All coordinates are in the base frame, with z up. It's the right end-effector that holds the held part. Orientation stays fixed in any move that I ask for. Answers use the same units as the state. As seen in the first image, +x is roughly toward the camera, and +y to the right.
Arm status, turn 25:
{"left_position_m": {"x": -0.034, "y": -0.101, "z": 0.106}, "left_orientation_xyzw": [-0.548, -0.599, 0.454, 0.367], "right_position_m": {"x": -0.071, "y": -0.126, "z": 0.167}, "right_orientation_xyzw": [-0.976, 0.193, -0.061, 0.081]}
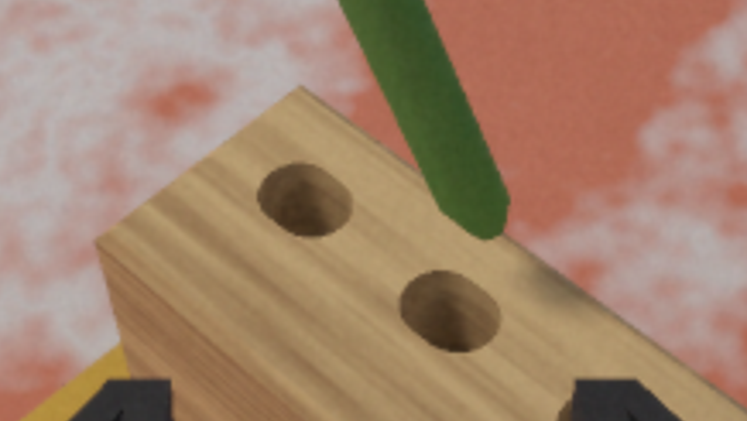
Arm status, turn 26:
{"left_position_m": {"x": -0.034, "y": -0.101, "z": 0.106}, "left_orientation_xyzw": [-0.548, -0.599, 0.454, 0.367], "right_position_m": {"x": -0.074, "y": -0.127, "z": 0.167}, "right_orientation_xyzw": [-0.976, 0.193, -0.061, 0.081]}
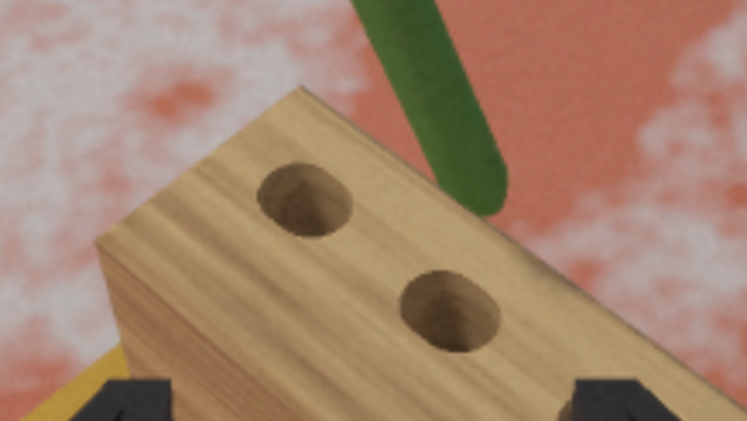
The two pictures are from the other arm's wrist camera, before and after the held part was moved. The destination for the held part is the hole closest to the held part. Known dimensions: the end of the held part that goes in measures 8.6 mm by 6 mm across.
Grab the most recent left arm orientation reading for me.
[-0.548, -0.599, 0.454, 0.367]

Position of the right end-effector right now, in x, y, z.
{"x": -0.074, "y": -0.127, "z": 0.167}
